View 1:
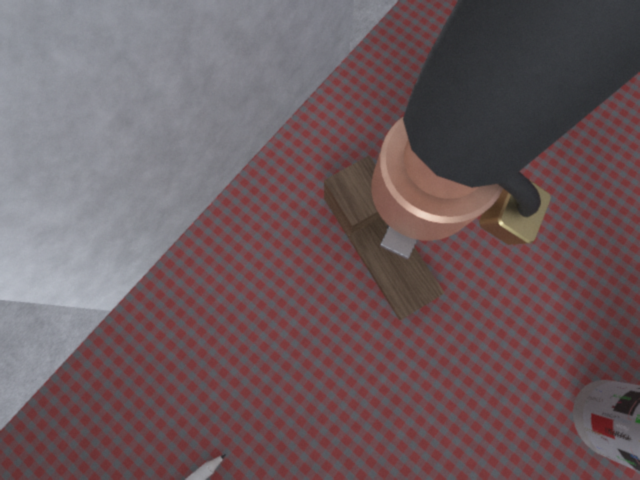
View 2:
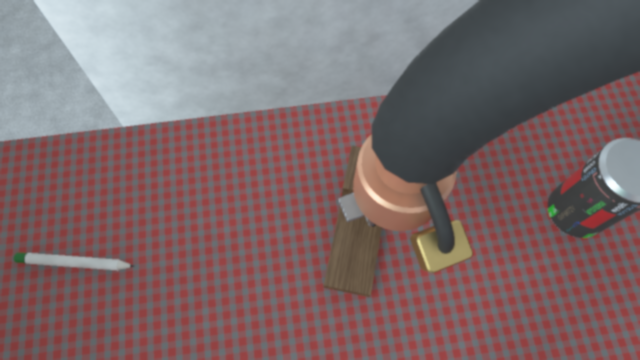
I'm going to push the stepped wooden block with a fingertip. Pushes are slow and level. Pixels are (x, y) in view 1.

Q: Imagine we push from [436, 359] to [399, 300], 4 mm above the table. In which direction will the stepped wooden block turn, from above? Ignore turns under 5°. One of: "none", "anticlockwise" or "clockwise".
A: none
